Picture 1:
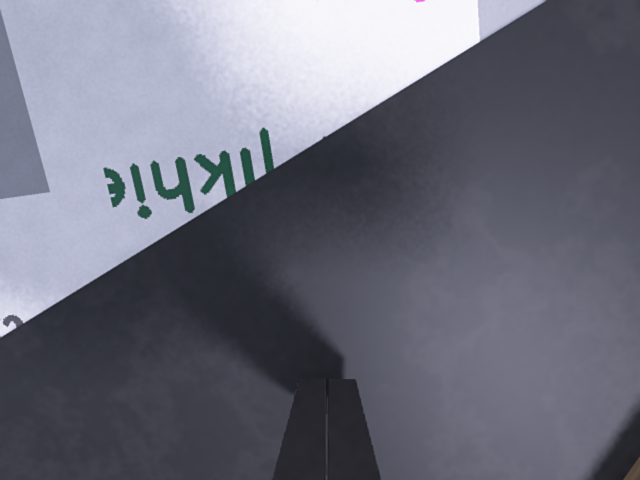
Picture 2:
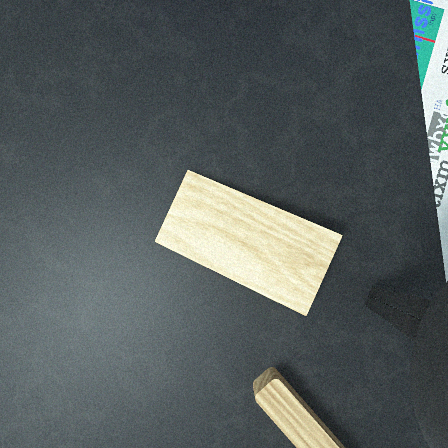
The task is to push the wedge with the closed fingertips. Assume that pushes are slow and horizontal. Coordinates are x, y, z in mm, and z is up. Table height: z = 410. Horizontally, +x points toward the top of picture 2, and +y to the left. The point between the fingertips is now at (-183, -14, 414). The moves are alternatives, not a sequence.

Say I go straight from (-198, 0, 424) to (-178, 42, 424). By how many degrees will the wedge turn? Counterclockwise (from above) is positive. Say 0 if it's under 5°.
-6

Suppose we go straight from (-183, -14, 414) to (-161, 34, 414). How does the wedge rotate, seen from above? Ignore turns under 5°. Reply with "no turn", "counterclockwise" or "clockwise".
no turn

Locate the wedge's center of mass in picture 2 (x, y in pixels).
(261, 247)

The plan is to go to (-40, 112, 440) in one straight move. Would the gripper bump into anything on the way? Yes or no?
Yes

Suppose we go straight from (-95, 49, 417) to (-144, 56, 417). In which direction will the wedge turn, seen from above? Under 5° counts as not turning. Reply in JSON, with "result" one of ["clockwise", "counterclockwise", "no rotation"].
{"result": "no rotation"}

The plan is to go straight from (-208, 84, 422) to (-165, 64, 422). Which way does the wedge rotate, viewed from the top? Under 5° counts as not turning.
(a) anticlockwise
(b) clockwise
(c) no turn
c
